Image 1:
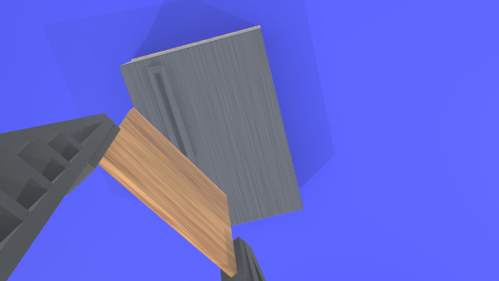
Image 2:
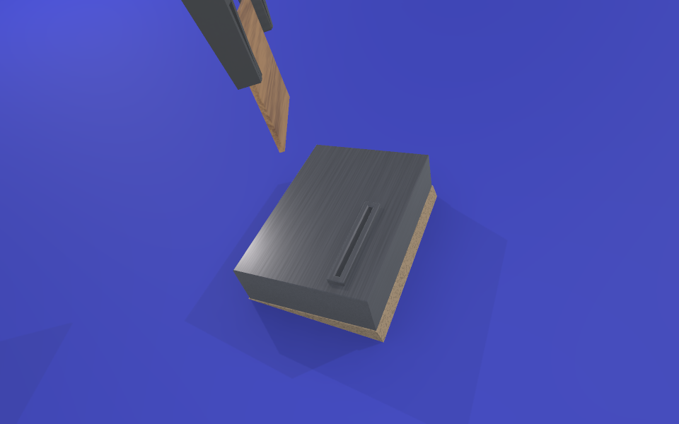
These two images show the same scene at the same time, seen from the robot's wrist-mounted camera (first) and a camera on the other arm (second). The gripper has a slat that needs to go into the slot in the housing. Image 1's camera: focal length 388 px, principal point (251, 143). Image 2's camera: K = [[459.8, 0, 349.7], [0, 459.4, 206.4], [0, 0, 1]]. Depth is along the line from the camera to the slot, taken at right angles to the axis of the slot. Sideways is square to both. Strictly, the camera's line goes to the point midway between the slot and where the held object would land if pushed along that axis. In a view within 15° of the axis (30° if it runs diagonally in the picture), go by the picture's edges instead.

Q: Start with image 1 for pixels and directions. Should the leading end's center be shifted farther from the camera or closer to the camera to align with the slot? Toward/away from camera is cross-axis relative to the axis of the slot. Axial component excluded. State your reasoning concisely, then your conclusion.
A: Image 1: leading end at (180, 155), slot at (171, 116)
Image 2: leading end at (285, 122), slot at (354, 238)
Let g be the gap along the axis, d the offset away from image 1's camera, and s the offset to the right in image 1
s ≈ 12.0 mm
In image 1 it looks 9.5 mm out along the axis: 0.32 g + 0.95 d - 0.08 s = 9.5
In image 2 it looks 55.7 mm out along the axis: 0.67 g + 0.12 d + 0.73 s = 55.7
Solving: g = 72.5 mm, d = -13.4 mm
Answer: farther
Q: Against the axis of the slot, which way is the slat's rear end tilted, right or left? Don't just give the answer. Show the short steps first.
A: Leading end at (180, 155)
30 mm back along its center line: (175, 192)
If it were straight, that would be at (163, 191)
The difference has a component of 10.6 px right
At about 3.43 px/mm, that's 10.6 / 3.43 = 3.1 mm
Its rear end leans asin(3.1 / 30) = 6° that way, so its leading end points left
Answer: right
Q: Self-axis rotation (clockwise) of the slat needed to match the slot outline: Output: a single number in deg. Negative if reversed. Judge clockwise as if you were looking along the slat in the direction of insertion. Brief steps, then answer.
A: Across its leading end, its midline runs from (131, 109) to (224, 196)
Matched to the slot, that would run from (158, 93) to (199, 210)
So it's rolled about 27° counterclockwise
Answer: 27
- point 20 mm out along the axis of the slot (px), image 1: (163, 127)
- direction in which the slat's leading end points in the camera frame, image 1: [-0.12, -0.33, 0.94]
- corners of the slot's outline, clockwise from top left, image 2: (368, 205), (372, 206), (339, 276), (334, 275)
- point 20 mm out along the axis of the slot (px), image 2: (347, 212)
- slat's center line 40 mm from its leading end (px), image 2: (246, 31)
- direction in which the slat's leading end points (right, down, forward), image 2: [0.28, 0.74, 0.62]
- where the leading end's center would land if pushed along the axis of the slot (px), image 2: (324, 233)
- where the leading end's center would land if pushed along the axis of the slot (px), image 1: (201, 108)
